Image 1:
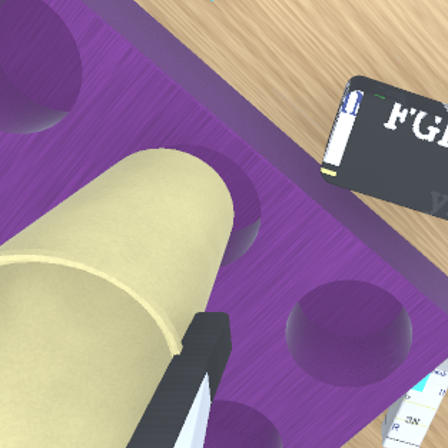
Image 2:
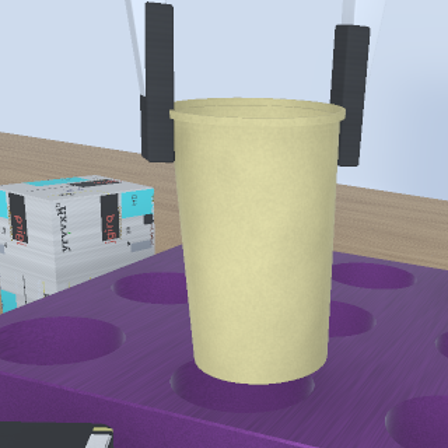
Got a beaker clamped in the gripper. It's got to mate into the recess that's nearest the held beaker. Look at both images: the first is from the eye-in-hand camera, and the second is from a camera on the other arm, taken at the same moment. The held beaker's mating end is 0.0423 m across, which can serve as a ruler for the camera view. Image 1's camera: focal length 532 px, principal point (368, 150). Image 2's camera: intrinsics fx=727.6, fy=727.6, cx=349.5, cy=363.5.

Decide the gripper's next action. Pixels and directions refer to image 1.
Tilt the beaker's tail end 3.9 degrees to the left, pivoting on its tip. Shift the beaker 4.4 mm to the right and 4.2 mm toward the bottom of the picture. Then guide it straight in.
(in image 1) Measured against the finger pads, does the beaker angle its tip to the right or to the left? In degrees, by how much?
3.9 degrees left
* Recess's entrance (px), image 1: (192, 210)
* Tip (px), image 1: (166, 211)
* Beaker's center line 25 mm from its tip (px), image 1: (139, 248)
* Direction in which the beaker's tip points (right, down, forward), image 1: [-0.07, -0.29, 0.95]
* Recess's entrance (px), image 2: (243, 380)
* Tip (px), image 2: (261, 354)
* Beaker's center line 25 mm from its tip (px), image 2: (259, 280)
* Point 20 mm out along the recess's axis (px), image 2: (245, 323)
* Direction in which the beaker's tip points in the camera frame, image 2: [-0.03, 0.90, 0.43]
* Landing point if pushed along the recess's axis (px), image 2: (260, 384)
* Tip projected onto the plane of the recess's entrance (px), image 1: (177, 198)
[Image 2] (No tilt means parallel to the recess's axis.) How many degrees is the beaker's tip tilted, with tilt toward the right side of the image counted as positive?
3.4°
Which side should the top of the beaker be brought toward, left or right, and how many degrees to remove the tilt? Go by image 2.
Right, 3.4°
